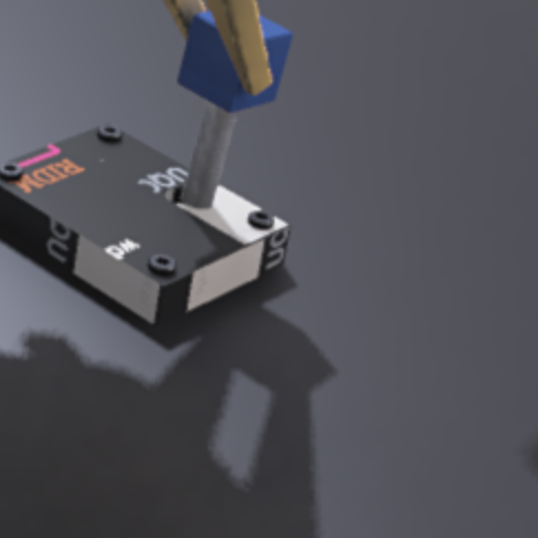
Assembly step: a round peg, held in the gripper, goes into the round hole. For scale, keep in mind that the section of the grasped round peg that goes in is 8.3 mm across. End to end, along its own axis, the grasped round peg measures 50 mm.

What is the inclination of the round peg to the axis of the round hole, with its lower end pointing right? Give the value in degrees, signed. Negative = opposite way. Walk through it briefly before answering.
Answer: Lower end at [196, 201]
30 mm back along its center line: [224, 94]
If it were straight, that would be at [214, 95]
The difference has a component of 9.8 px right
At about 4.08 px/mm, that's 9.8 / 4.08 = 2.4 mm
Its top leans asin(2.4 / 30) = 5° that way, so its lower end points left
So: -5
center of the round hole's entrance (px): [181, 195]
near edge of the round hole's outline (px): [180, 203]
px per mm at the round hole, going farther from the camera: 1.9
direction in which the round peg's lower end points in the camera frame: [-0.20, 0.91, 0.35]
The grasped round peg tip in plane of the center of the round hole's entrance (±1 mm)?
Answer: yes
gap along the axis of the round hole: 0.6 mm
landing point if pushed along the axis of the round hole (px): [196, 203]
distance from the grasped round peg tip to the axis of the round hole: 4.7 mm
